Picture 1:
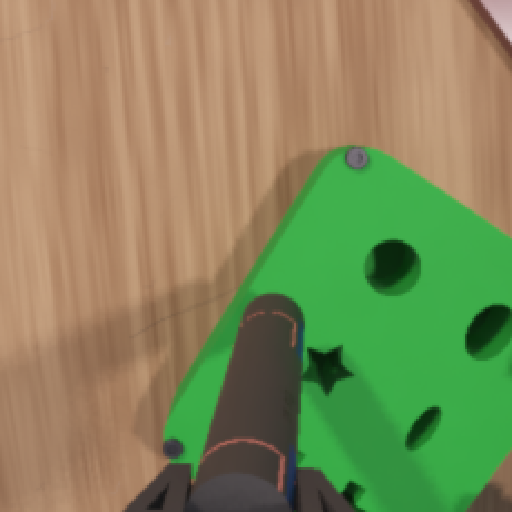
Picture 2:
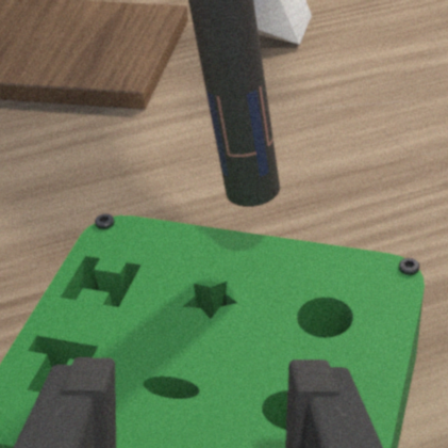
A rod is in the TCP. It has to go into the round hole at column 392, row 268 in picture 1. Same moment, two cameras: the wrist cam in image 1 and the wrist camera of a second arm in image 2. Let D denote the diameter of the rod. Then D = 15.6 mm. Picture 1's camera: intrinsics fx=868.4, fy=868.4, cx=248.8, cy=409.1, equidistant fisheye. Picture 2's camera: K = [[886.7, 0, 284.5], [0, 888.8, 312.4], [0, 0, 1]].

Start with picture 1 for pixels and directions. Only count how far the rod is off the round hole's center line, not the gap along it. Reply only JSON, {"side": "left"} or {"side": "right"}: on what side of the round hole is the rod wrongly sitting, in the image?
{"side": "left"}
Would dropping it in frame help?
No
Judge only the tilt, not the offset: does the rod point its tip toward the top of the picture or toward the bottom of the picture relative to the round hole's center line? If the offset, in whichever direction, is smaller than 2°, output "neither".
up
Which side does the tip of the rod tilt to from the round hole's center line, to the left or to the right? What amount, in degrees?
right, 4°
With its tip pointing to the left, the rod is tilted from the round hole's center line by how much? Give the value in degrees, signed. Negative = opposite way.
-4
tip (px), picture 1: (273, 323)
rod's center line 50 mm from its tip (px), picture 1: (260, 398)
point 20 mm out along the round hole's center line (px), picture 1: (404, 281)
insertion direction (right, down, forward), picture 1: [0.01, -0.32, 0.95]
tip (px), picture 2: (253, 190)
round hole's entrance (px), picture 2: (325, 317)
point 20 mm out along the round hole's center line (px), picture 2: (325, 264)
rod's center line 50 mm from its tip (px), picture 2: (224, 23)
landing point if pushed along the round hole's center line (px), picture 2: (257, 250)
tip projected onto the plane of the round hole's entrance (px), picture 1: (271, 304)
